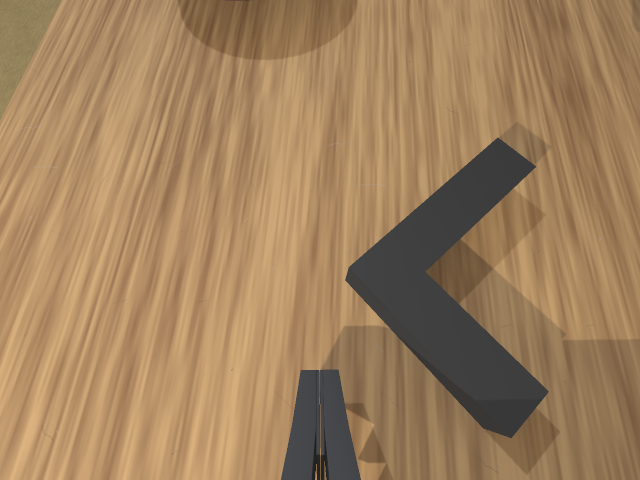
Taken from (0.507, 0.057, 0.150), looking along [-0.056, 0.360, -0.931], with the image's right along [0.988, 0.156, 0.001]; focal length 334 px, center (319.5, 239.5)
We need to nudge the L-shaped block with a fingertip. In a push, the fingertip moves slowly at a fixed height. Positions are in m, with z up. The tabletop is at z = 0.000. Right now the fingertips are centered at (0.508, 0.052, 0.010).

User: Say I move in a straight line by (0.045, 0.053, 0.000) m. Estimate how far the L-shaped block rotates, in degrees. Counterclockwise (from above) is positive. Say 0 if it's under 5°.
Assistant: 0
